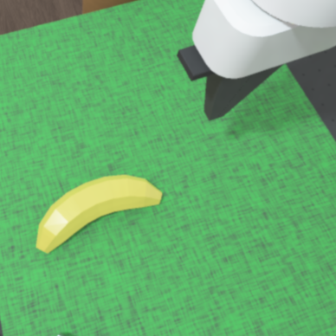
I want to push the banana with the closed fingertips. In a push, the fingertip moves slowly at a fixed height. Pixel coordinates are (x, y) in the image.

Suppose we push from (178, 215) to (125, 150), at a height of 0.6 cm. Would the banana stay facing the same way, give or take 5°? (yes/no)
no
